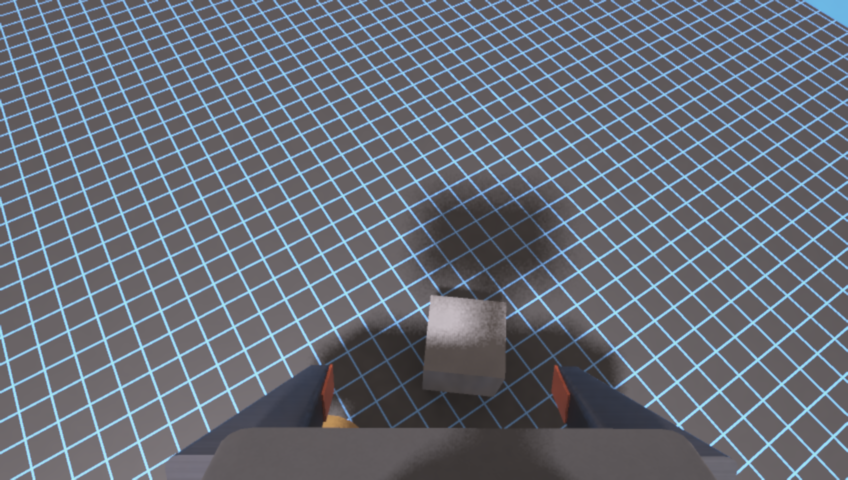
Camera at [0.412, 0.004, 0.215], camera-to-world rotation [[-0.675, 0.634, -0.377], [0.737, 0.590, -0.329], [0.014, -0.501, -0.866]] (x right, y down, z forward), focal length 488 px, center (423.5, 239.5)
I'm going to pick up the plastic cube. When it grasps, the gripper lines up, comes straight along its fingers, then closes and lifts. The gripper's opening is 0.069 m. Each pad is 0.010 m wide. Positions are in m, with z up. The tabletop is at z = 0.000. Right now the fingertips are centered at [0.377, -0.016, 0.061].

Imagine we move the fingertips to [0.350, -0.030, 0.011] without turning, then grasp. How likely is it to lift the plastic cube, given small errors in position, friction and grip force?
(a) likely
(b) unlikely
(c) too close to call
a

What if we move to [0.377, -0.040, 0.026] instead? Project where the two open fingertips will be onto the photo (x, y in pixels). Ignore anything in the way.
[306, 359] and [482, 360]

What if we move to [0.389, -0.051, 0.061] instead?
[234, 332] and [444, 333]
